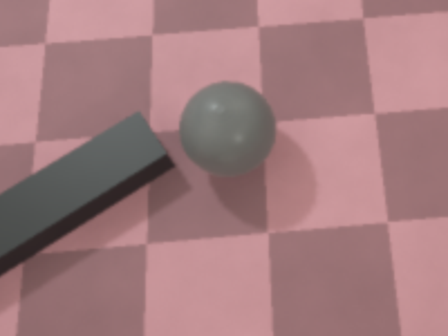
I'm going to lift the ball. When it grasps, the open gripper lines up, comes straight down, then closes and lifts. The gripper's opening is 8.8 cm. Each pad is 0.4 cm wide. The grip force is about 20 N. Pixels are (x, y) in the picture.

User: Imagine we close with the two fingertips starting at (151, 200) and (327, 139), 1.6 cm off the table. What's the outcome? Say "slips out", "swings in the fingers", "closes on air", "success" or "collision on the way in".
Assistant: slips out
